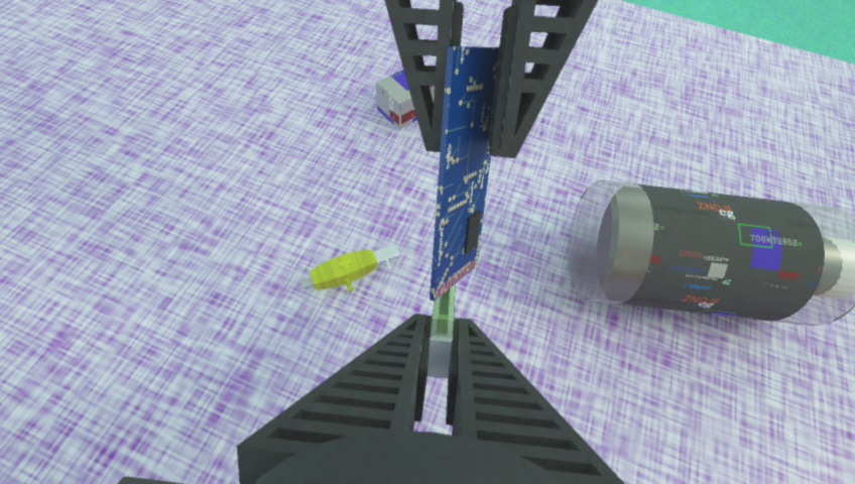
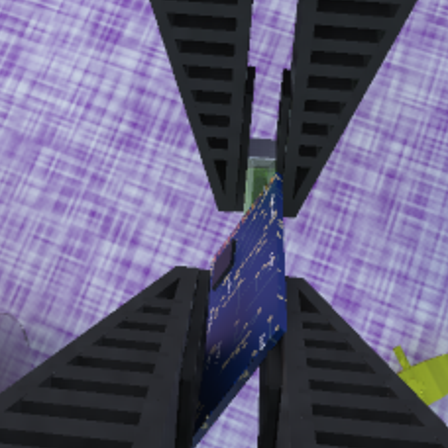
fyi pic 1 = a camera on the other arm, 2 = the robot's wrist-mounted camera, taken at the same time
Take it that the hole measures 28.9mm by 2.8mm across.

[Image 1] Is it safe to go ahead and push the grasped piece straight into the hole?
Not yet. Twist the grasped piece 29° counterclockwise, as seen from its tail end. Shift the grasped piece 3 mm left and 6 mm to the far side. Then push it straight in.
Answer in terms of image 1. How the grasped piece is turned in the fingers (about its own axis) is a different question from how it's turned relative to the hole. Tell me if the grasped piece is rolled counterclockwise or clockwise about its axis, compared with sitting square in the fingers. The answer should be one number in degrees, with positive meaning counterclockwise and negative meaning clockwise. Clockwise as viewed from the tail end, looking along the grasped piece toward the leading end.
-29
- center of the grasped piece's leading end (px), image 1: (454, 282)
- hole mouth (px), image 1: (445, 289)
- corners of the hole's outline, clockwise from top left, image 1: (443, 268), (450, 269), (447, 314), (438, 314)
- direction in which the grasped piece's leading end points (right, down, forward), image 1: [-0.06, 0.89, 0.45]
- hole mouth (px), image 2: (256, 231)
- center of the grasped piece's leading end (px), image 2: (245, 218)
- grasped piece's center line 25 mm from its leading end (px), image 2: (242, 265)
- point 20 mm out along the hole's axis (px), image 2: (254, 267)
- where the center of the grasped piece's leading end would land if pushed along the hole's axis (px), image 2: (246, 206)
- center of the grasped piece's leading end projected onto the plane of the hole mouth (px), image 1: (452, 301)
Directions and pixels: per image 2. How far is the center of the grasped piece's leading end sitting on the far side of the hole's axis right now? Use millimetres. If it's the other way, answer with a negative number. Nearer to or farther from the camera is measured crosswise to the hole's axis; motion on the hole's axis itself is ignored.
-7
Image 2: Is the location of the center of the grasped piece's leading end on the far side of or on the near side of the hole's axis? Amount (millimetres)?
7 mm to the near side
